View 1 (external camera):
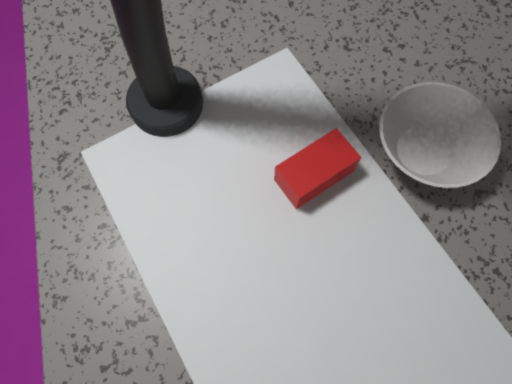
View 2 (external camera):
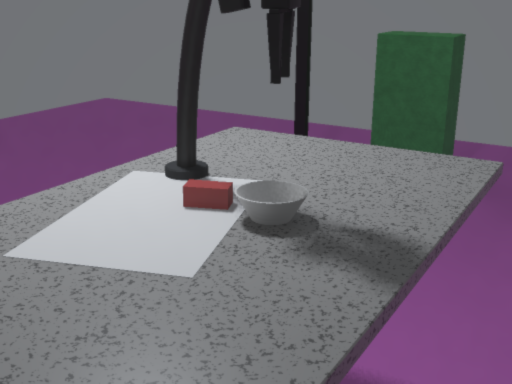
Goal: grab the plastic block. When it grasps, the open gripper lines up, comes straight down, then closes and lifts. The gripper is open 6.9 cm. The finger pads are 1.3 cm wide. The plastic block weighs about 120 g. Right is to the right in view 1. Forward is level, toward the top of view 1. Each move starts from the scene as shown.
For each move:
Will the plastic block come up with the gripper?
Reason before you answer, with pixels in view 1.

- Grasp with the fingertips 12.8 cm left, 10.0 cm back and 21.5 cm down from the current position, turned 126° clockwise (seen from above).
Open fingertips: (268, 200) and (332, 205)
Their height above the table: 1.2 cm
Way in: clear.
The fingers overlap it by 2.6 cm from their tips.
They meet a corner or a slope.
That's too steep for friction to hold.
Answer: No.

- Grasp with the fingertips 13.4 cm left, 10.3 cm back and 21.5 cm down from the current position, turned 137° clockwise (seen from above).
Open fingertips: (264, 197) and (326, 213)
Their height above the table: 1.1 cm
Way in: clear.
The fingers overlap it by 2.6 cm from their tips.
They meet a corner or a slope.
That's too steep for friction to hold.
Answer: No.
